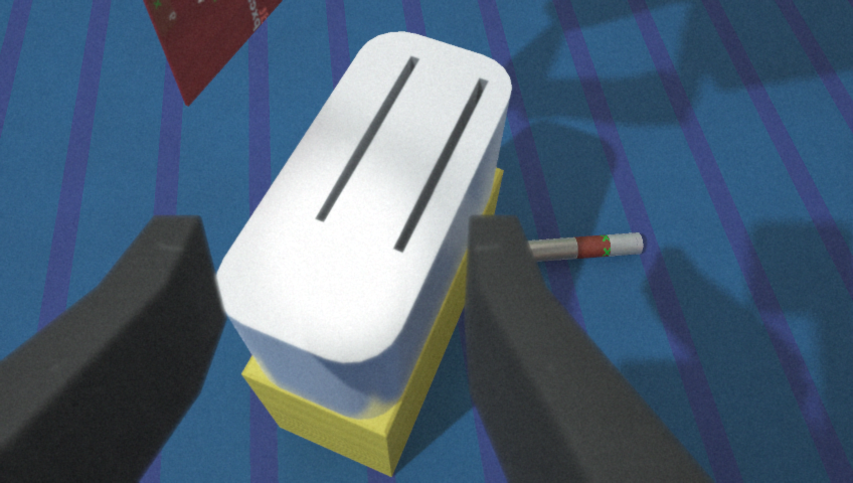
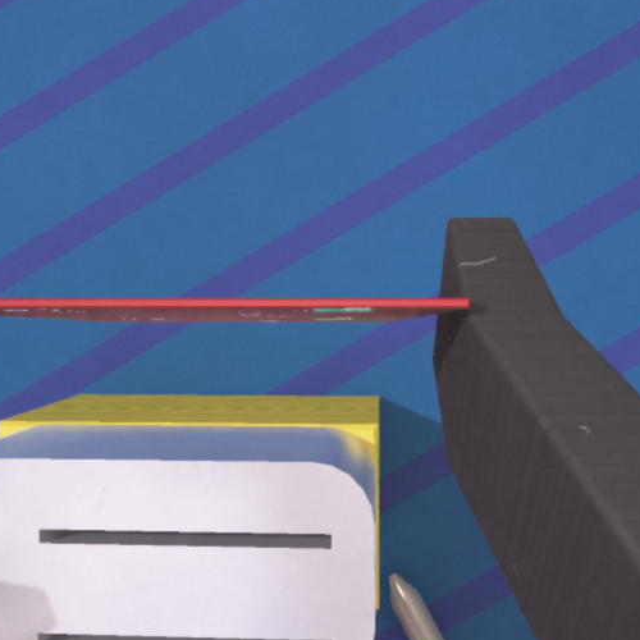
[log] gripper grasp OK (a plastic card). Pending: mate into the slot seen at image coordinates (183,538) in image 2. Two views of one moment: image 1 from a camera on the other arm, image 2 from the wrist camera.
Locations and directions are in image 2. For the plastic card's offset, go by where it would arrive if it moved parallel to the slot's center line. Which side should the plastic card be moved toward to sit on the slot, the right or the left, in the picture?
left
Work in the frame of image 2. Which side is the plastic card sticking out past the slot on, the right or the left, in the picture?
right
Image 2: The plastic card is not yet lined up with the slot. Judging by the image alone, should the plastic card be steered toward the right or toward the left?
Toward the left
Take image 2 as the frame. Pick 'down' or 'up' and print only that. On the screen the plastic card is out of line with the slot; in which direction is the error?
up
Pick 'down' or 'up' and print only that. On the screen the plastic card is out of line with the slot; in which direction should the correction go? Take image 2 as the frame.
down
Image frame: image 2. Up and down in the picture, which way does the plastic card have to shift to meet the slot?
Down
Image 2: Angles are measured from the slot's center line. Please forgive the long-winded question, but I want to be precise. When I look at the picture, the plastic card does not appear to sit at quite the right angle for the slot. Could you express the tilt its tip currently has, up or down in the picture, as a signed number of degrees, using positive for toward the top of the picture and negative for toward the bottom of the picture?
-2.5°
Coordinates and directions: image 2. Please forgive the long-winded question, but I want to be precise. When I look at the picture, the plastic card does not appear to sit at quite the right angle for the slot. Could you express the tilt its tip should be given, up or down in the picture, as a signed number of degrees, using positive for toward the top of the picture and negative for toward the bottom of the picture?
+2.5°
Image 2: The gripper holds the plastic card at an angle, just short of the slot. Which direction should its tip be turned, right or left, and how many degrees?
Right, 4.1 degrees
